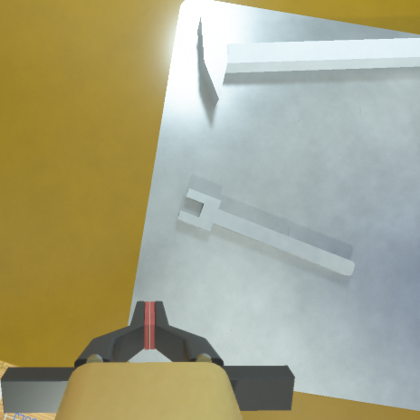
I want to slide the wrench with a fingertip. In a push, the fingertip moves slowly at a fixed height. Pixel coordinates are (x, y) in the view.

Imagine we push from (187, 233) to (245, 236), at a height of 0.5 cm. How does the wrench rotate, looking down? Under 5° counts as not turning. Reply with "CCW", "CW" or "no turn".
no turn
